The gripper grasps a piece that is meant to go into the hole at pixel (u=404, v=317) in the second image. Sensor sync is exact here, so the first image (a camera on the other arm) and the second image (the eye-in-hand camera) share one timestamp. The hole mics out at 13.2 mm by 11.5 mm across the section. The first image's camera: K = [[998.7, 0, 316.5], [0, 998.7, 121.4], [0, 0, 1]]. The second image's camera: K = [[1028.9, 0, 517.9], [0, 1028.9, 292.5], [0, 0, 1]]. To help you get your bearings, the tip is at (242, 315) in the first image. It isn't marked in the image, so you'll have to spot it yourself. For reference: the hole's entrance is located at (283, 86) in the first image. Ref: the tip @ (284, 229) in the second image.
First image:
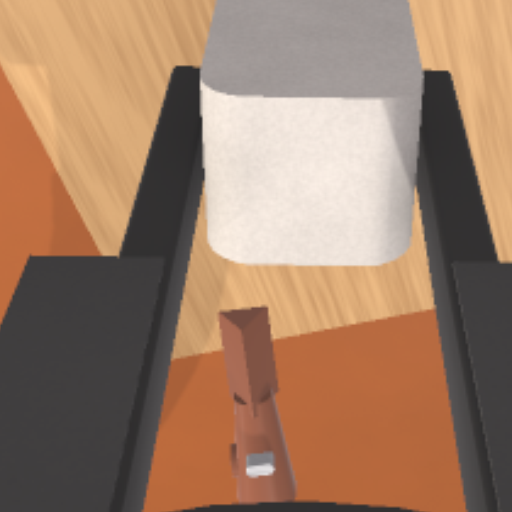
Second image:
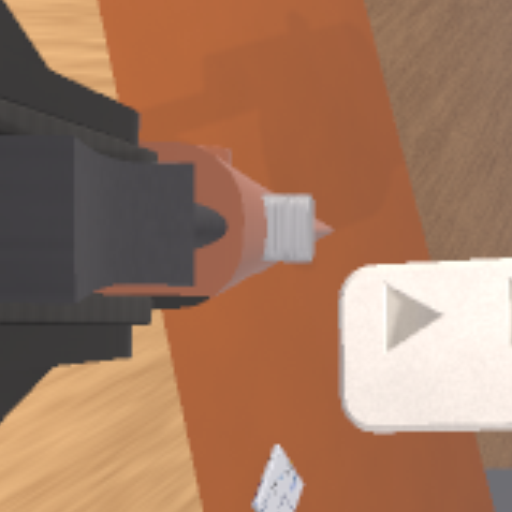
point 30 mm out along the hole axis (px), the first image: (283, 202)
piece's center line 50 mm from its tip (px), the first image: (266, 484)
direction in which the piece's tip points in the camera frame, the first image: [-0.10, -0.94, -0.33]
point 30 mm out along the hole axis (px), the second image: (350, 311)
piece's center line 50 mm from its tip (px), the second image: (156, 225)
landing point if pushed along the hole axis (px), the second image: (414, 265)
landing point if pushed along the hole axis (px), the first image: (235, 90)
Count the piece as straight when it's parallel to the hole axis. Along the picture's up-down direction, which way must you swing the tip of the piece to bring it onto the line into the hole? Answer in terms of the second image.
Downward
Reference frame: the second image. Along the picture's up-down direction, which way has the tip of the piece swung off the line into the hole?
Upward
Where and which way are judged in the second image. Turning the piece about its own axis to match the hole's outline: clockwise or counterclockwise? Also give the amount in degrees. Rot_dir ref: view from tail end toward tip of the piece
counterclockwise, 4°
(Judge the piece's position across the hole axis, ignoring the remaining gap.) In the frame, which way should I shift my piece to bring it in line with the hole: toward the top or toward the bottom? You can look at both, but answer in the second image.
bottom
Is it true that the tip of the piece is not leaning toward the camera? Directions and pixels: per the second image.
Yes
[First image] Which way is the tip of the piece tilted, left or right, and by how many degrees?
Left, 6 degrees
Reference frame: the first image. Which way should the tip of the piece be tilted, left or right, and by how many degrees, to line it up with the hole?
Right, 6 degrees
